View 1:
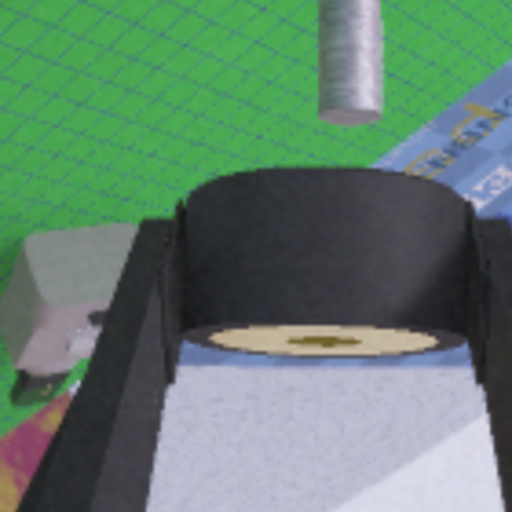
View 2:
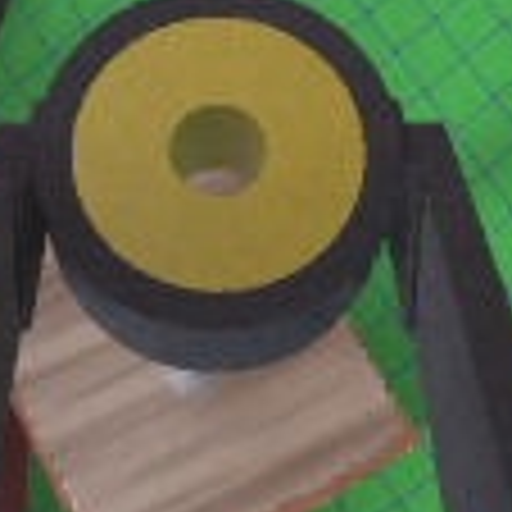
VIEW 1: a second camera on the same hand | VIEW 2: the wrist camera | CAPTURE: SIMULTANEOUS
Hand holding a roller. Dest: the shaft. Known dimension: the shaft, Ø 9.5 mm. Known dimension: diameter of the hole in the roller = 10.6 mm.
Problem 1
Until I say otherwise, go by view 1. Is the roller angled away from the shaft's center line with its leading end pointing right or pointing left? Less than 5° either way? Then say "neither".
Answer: neither

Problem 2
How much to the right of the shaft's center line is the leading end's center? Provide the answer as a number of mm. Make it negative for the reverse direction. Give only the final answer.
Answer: -3.6

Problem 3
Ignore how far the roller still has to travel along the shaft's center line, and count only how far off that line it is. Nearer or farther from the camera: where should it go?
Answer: farther

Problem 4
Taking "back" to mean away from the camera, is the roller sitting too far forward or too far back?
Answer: too far forward

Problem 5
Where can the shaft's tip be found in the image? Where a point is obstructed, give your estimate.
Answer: (350, 116)

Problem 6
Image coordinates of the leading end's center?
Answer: (326, 201)

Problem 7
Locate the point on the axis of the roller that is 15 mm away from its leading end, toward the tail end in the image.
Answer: (324, 305)

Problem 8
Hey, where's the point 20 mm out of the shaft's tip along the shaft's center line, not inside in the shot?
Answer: (351, 250)

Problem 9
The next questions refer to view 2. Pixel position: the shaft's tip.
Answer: (187, 239)

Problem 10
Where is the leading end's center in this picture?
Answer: (215, 211)

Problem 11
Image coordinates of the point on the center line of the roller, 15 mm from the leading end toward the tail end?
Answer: (217, 167)

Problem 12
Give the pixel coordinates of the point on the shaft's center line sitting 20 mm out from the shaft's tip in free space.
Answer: (184, 182)

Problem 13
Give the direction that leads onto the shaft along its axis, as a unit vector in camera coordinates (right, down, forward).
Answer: [0.00, 0.52, 0.86]

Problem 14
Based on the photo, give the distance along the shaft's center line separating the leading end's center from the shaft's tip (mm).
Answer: 13.0 mm

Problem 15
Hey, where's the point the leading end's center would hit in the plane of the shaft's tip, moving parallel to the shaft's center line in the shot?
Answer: (215, 247)

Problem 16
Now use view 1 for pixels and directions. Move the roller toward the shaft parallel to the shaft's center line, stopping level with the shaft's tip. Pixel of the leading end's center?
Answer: (326, 114)
